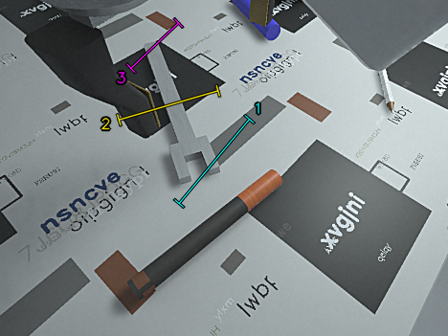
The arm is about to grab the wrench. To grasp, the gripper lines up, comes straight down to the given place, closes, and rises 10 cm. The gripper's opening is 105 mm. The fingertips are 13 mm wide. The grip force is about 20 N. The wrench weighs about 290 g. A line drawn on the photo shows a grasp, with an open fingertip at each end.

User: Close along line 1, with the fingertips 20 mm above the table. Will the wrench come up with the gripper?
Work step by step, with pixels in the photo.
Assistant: Open fingertips: (179, 203) and (249, 119)
Way in: clear.
Between the pads: nothing. They close 10 mm short of it.
Answer: No
